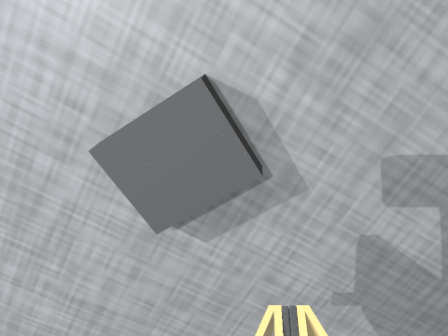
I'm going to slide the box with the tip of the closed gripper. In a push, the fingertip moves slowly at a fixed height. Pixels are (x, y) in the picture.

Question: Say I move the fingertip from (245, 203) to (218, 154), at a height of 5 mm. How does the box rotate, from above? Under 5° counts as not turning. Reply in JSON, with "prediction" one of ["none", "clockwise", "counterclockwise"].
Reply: {"prediction": "counterclockwise"}
